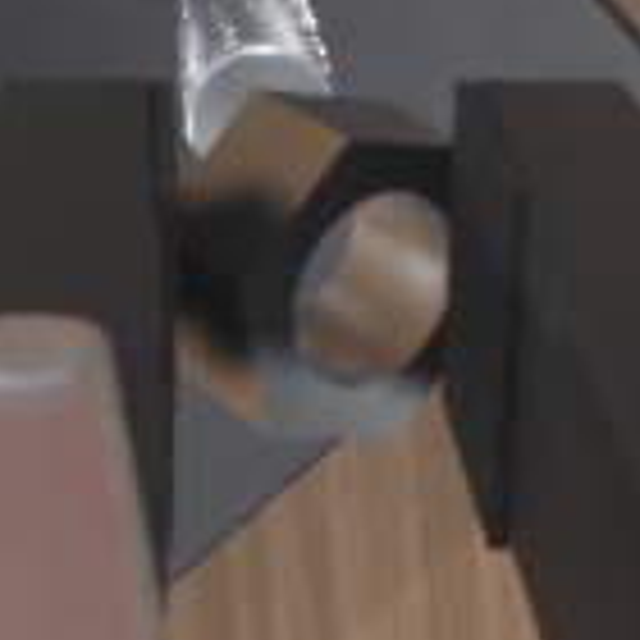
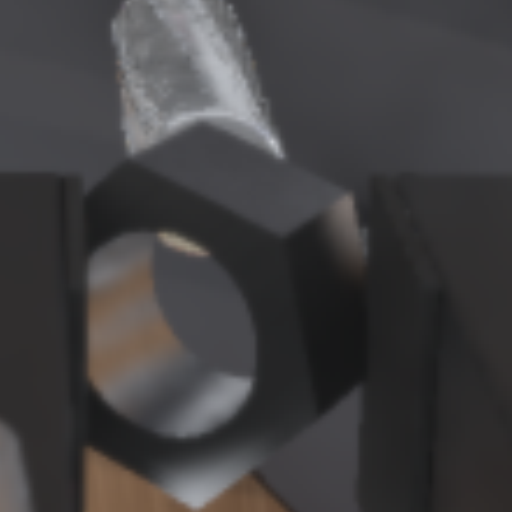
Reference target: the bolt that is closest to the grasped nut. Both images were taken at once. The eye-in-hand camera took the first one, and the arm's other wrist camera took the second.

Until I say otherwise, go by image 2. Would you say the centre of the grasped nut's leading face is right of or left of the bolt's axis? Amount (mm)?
0 mm

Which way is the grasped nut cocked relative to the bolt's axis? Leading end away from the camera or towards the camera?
Away

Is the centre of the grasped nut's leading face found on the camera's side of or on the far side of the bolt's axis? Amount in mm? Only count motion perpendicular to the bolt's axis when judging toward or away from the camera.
0 mm

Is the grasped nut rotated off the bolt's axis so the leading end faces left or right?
Right

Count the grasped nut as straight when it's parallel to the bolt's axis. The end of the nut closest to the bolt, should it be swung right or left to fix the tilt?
It should be swung left.
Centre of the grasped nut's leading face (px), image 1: x=280, y=230
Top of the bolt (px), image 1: x=262, y=119
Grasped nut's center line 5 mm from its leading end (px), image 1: x=335, y=265
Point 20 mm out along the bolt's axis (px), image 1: x=285, y=251
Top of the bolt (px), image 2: x=211, y=185
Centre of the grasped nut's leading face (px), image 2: x=237, y=283
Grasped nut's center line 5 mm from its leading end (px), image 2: x=194, y=312
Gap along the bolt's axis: 17 mm
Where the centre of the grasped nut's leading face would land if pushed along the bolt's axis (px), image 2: x=212, y=180
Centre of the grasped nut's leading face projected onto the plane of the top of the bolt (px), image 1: x=261, y=124

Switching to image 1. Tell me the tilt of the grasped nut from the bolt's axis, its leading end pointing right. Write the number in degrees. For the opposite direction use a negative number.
-31
